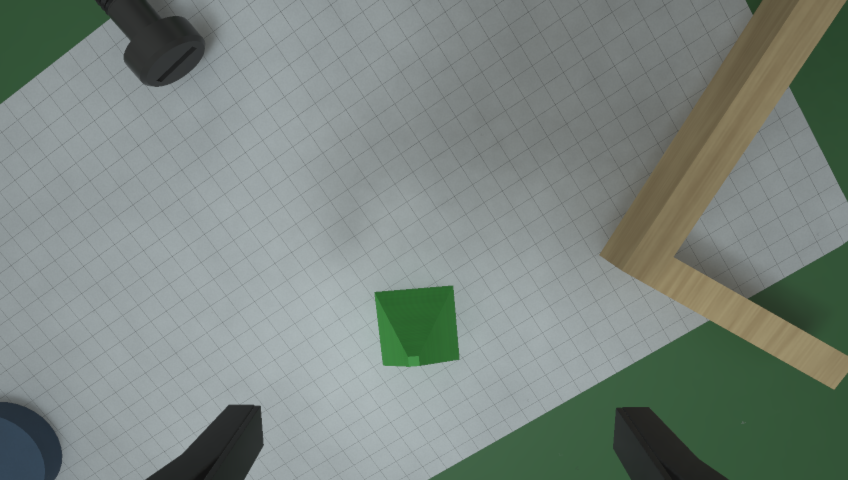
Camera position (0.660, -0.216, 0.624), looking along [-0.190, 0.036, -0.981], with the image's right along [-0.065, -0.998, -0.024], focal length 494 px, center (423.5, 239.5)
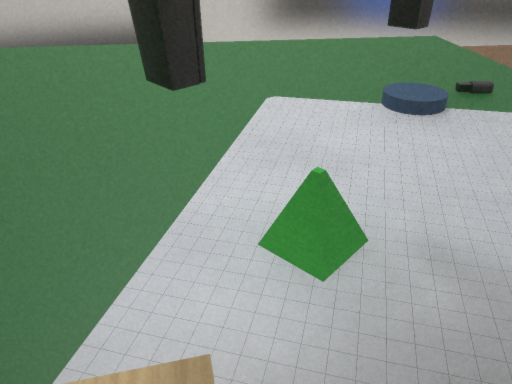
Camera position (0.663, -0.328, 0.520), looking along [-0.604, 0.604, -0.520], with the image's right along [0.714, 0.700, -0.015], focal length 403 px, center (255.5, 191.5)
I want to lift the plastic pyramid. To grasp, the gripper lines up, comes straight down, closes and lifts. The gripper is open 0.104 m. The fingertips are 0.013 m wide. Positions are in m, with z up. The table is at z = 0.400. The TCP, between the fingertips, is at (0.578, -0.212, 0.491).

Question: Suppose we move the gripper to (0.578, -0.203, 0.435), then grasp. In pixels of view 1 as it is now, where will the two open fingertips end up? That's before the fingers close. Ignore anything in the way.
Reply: (289, 349) and (544, 350)

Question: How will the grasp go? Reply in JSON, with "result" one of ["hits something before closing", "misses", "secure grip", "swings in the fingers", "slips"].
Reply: {"result": "secure grip"}
